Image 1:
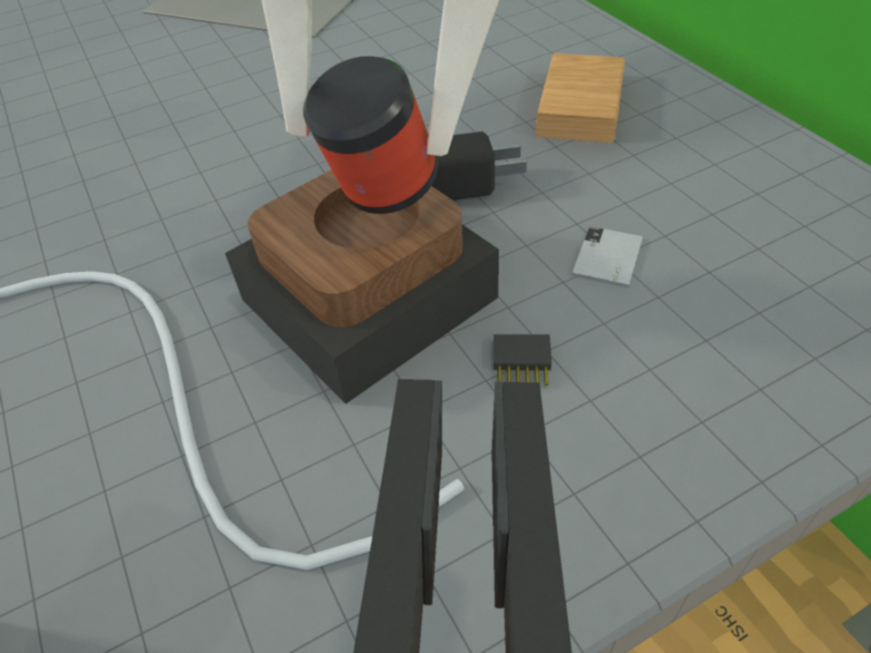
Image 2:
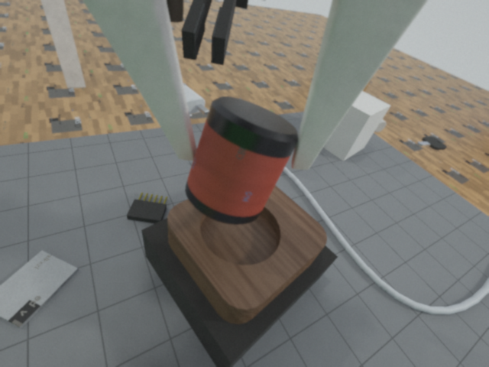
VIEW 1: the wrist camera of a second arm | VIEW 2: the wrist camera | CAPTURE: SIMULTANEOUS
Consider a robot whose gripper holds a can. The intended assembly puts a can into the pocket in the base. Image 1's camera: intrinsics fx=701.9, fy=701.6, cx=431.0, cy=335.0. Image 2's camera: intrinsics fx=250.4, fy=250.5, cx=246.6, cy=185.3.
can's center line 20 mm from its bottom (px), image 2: (238, 162)
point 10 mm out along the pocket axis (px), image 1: (363, 191)
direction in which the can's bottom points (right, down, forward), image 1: [0.24, 0.45, 0.86]
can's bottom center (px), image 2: (223, 200)
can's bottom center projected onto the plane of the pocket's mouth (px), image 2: (218, 222)
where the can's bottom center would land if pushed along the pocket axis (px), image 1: (396, 214)
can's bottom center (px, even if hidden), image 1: (391, 177)
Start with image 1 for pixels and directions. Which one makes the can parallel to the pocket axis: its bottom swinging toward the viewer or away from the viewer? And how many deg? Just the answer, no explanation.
toward, 11°
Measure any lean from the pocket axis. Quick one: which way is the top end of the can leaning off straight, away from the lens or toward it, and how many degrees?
Toward the lens, 11°
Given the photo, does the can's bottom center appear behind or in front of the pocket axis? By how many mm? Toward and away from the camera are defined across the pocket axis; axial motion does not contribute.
in front, 2.9 mm
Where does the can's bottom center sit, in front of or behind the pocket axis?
in front
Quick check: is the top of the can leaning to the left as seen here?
Yes.
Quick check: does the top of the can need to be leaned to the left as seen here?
No.
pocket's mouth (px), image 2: (241, 227)
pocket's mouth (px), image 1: (366, 213)
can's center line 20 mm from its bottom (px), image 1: (374, 139)
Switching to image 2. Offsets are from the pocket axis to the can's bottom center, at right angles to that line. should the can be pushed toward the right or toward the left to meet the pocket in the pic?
toward the right
